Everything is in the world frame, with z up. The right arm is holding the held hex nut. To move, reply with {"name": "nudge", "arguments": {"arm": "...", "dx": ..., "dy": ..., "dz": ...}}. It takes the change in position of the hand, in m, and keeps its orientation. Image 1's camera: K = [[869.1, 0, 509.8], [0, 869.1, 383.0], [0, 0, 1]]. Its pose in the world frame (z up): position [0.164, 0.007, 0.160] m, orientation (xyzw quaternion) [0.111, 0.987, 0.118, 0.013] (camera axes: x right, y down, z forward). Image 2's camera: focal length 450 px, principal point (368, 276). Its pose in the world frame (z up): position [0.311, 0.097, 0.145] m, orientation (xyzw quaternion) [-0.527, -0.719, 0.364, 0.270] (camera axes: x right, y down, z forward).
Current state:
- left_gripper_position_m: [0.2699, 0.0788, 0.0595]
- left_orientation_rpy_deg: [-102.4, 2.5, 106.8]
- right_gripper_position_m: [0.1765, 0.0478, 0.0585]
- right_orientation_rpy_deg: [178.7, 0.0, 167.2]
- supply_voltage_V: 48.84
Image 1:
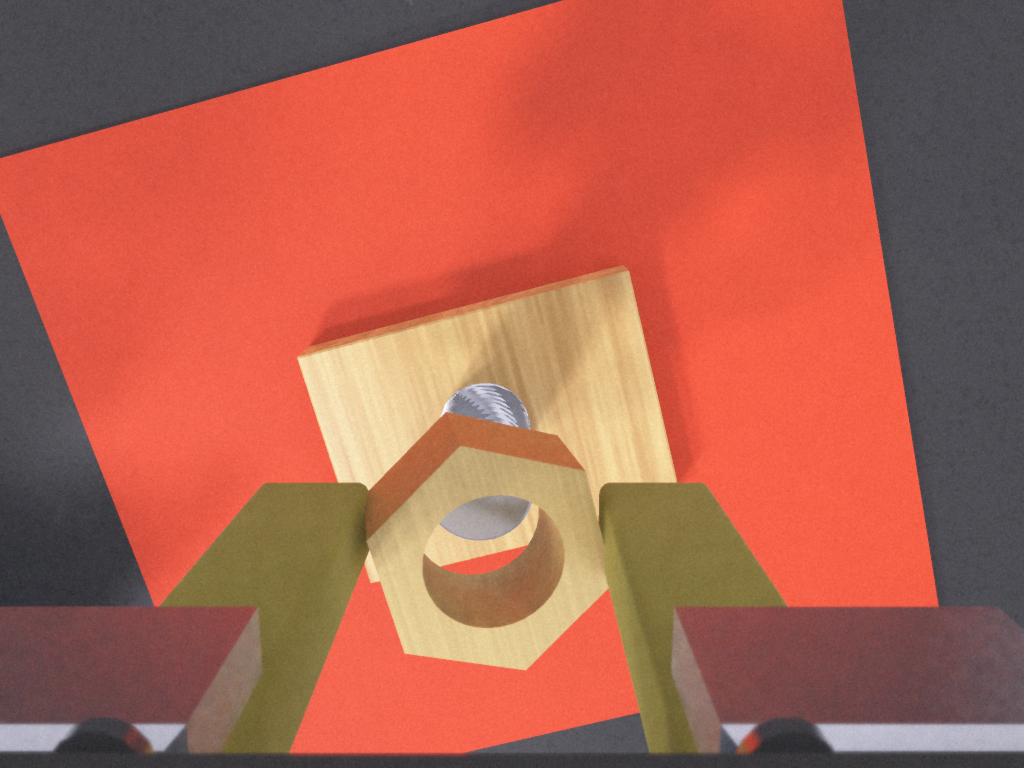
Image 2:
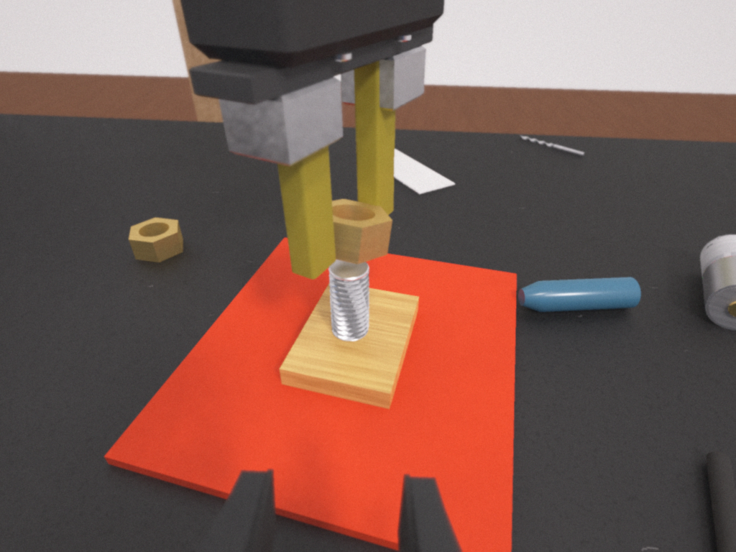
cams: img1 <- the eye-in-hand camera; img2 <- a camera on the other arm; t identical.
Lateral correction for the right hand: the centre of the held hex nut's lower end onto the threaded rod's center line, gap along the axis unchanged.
{"name": "nudge", "arguments": {"arm": "right", "dx": 0.0000, "dy": 0.0000, "dz": 0.0000}}
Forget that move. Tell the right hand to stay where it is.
{"name": "nudge", "arguments": {"arm": "right", "dx": 0.0000, "dy": 0.0000, "dz": 0.0000}}
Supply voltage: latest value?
48.84 V
